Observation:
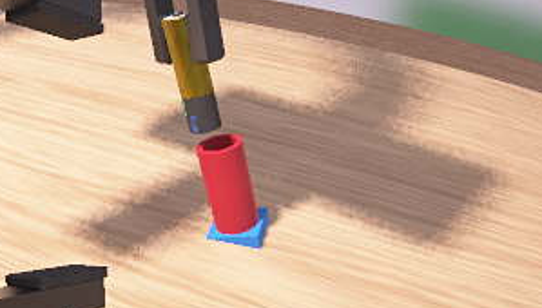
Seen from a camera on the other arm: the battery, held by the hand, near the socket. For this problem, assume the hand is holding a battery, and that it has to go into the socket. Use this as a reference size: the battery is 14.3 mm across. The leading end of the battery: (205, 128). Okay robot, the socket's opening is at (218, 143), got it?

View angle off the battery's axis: 71°
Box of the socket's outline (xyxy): [201, 136, 236, 151]
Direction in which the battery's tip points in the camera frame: [0.24, 0.88, 0.42]
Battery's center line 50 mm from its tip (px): (178, 15)
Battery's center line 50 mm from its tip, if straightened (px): (177, 16)
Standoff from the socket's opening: 7.0 mm
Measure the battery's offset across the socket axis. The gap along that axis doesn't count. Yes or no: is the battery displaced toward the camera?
No
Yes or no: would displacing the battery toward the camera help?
Yes
